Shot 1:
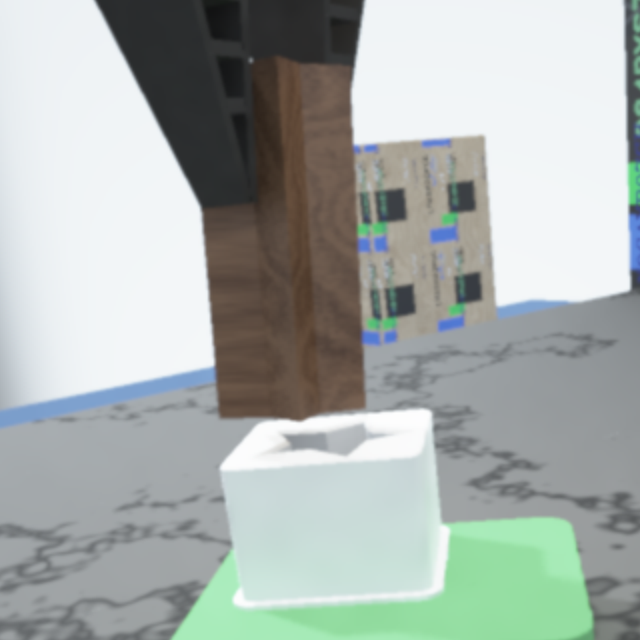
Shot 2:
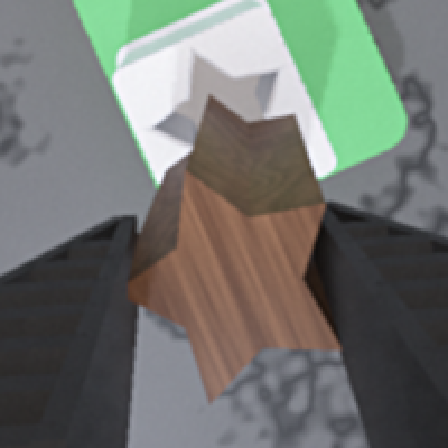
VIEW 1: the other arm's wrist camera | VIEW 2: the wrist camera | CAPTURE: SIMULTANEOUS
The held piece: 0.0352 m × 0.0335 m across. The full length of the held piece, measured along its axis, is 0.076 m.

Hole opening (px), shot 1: (332, 437)
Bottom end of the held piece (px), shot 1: (290, 410)
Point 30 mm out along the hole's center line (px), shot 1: (316, 313)
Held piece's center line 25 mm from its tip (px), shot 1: (283, 305)
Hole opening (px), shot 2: (224, 120)
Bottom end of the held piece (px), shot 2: (239, 162)
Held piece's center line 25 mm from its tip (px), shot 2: (238, 190)
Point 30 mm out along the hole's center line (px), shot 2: (230, 151)
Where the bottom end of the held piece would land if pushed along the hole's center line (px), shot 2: (237, 154)
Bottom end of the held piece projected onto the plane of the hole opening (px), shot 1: (295, 439)
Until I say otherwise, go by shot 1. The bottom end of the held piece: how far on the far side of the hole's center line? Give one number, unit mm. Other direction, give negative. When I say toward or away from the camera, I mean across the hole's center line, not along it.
2
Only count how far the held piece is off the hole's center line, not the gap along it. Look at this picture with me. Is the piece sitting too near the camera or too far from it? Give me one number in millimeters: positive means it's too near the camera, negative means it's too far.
-2 mm
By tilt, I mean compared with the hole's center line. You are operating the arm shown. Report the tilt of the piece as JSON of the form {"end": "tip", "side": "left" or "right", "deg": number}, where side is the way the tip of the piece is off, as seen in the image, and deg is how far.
{"end": "tip", "side": "left", "deg": 4}
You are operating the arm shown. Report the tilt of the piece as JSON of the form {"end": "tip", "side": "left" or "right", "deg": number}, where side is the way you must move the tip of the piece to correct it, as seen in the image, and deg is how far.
{"end": "tip", "side": "right", "deg": 4}
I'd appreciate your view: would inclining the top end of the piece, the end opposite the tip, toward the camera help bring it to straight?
Yes
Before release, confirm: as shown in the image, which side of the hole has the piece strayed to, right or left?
Left
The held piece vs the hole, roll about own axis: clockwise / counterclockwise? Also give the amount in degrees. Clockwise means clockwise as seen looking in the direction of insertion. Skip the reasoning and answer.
0°
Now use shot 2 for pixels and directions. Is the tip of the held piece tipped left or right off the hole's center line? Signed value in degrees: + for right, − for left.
4
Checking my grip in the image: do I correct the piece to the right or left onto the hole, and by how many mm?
Left, 3 mm
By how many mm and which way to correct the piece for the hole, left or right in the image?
3 mm left
